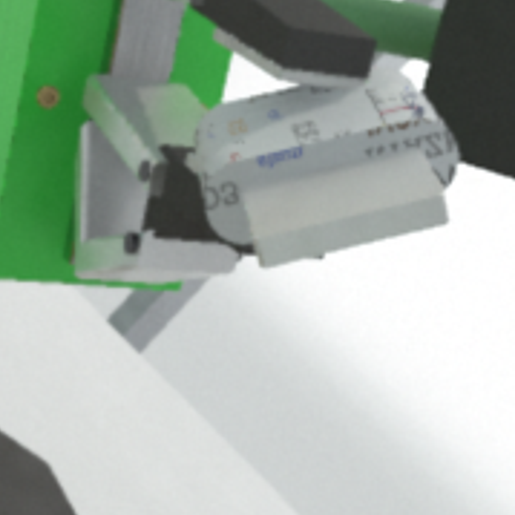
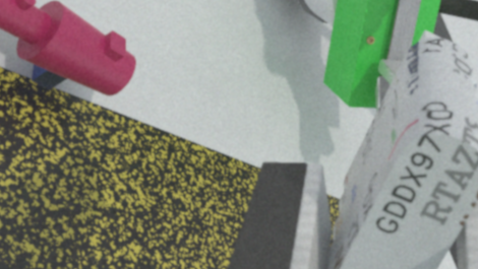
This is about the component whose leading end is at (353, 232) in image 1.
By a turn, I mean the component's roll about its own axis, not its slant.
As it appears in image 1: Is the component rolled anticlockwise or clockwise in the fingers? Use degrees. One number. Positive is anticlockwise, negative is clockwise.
+25
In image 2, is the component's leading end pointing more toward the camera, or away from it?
away
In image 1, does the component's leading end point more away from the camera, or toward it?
toward
